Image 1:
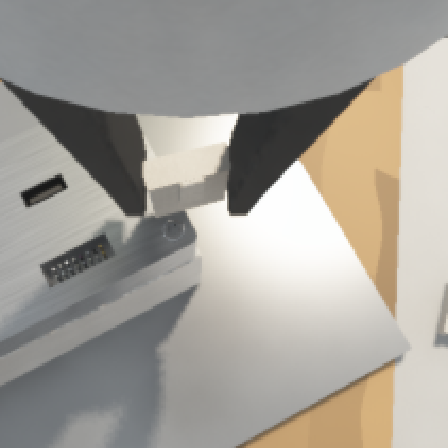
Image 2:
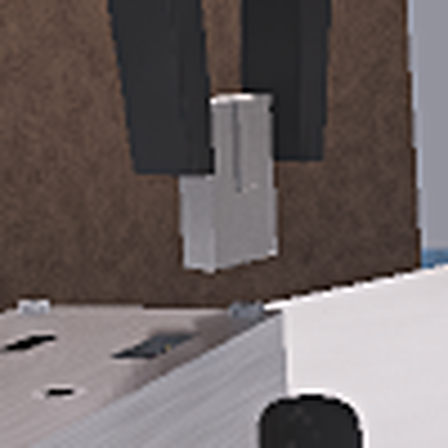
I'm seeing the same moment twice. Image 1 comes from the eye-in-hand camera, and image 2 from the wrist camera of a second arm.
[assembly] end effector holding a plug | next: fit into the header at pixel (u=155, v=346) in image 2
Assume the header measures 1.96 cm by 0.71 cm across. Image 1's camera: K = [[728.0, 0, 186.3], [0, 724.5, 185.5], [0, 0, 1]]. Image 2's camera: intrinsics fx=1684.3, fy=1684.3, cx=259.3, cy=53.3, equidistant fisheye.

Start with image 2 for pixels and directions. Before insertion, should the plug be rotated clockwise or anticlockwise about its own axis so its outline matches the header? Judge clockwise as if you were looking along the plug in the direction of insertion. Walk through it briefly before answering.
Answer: Across its lower end, its midline runs from (216, 260) to (247, 262)
Matched to the header, that would run from (214, 261) to (249, 261)
So it's rolled about 13° clockwise
=> anticlockwise

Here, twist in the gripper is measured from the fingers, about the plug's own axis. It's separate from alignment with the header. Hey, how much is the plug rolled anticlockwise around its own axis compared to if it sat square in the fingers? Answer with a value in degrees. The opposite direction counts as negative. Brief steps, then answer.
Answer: Across its lower end, its midline runs from (216, 260) to (247, 262)
Square in the fingers, that would run from (219, 259) to (244, 263)
So it's rolled about 15° anticlockwise
=> 15

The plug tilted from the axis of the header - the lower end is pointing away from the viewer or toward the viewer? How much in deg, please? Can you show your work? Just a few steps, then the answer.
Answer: If it were straight, the plug would be seen about 82° from end-on
It's seen about 81° from end-on
Its back end leans 82 - 81 = 1° toward the viewer, so its lower end points away from the viewer
=> away, 1 degree

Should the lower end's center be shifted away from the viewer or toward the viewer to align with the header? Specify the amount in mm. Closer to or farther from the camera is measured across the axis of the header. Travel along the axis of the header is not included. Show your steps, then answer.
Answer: Image 2: lower end at (231, 261), header at (155, 346)
Image 1: lower end at (187, 197), header at (77, 260)
Let g be the gap along the axis, d the offset away from image 2's camera, and s the offset to the right in image 2
s ≈ 13.4 mm
In image 2 it looks 13.6 mm out along the axis: 0.98 g + 0.19 d = 13.6
In image 1 it looks 32.6 mm across the axis (right is positive): 0.98 d + 0.21 s = 32.6
Solving: g = 8.0 mm, d = 30.4 mm
=> toward, 30.4 mm

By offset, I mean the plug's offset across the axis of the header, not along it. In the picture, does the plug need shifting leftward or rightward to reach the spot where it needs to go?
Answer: It needs shifting leftward.

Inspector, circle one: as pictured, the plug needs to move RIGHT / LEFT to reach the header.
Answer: Left
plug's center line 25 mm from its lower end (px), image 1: (187, 169)
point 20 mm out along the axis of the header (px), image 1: (65, 243)
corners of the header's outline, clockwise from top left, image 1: (39, 265), (104, 232), (116, 255), (49, 288)
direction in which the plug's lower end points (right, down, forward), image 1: [0.00, 0.28, 0.96]
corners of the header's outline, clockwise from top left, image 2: (107, 358), (159, 333), (200, 334), (150, 359)
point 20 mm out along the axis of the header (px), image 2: (146, 218)
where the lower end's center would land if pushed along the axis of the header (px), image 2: (234, 307)
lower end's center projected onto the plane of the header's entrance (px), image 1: (187, 206)

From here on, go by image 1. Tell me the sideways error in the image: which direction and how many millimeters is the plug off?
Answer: Right, 29.6 mm

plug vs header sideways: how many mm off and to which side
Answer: 29.6 mm, right
